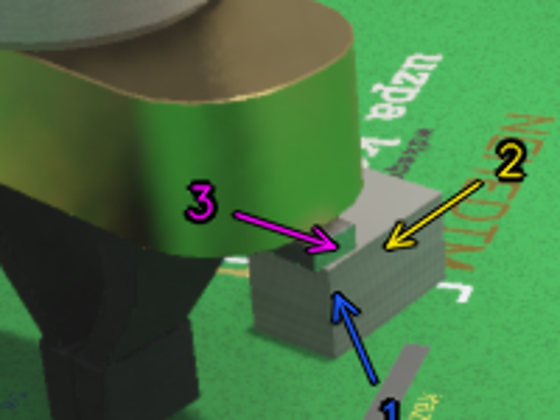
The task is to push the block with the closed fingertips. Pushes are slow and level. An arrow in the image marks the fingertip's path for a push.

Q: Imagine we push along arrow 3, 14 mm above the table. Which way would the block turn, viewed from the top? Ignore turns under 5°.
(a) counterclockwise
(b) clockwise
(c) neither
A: c
